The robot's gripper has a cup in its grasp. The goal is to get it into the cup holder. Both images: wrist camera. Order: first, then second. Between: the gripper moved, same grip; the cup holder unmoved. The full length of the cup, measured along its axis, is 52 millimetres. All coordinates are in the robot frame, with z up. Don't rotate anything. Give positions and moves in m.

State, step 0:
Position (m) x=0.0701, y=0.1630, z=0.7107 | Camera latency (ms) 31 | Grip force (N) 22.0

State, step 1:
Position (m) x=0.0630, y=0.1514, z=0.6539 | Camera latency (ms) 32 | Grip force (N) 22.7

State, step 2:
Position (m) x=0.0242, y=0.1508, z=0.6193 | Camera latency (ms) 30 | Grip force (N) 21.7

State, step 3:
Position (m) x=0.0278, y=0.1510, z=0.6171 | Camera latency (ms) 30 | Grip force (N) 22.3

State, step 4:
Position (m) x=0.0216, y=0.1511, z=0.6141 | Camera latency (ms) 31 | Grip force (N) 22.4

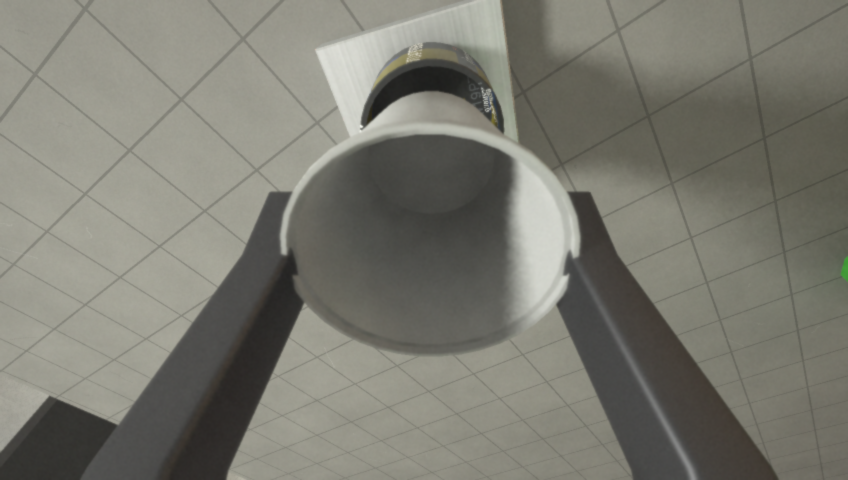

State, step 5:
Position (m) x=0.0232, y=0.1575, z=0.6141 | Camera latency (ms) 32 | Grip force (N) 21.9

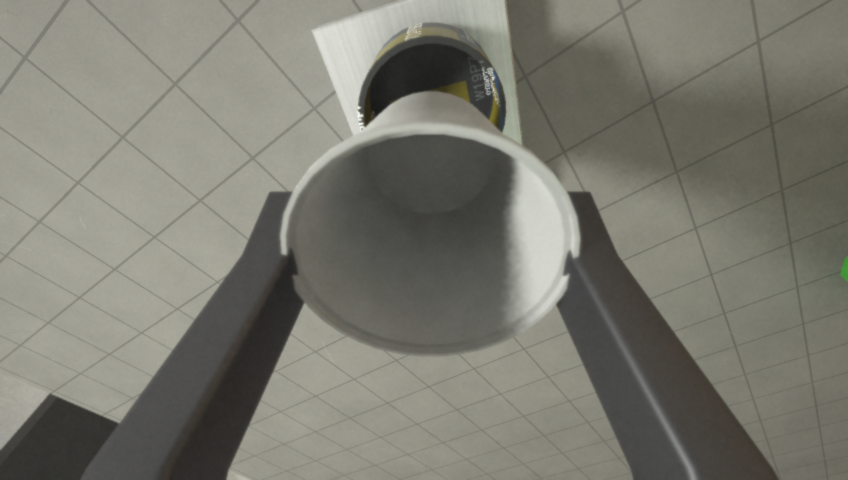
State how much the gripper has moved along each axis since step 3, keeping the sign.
x=-0.0046, y=0.0065, z=-0.0030
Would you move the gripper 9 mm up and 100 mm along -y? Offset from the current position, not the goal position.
x=0.0000, y=-0.1000, z=0.0090
